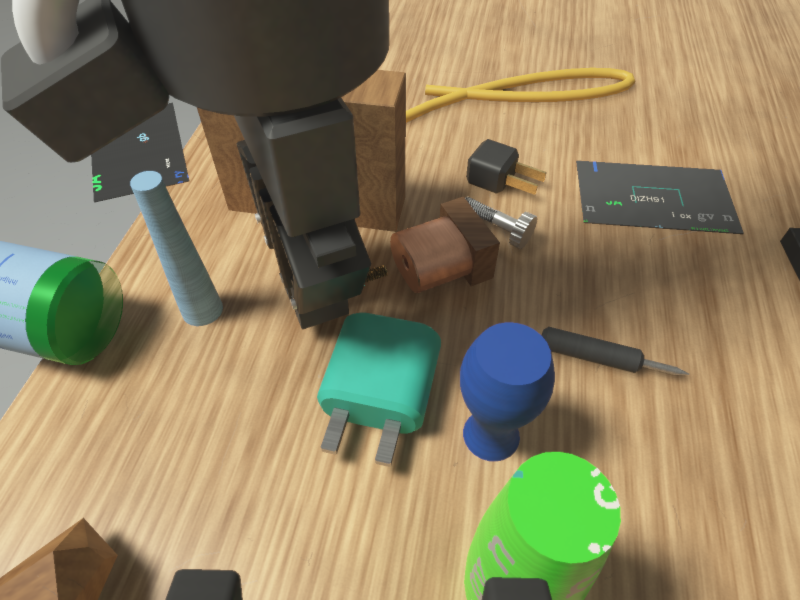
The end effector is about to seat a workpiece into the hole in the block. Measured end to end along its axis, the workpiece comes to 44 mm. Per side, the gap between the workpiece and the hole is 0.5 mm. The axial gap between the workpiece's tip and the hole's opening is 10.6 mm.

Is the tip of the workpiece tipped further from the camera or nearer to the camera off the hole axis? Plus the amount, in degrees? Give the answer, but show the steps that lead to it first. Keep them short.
If it were straight, the workpiece would be seen about 75° from end-on
It's seen about 76° from end-on
Its back end leans 76 - 75 = 1° further from the camera, so its tip points nearer to the camera
=> 1 degree nearer
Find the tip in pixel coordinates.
[385, 270]
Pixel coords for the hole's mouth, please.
[405, 262]
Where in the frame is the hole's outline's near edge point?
[407, 262]
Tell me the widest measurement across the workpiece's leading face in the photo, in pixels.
12
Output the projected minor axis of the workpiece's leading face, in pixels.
3
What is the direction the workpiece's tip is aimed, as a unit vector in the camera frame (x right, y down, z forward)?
[0.92, -0.32, 0.25]
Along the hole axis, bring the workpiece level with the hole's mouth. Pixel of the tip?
[405, 263]
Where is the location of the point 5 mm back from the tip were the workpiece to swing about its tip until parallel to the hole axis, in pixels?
[376, 273]
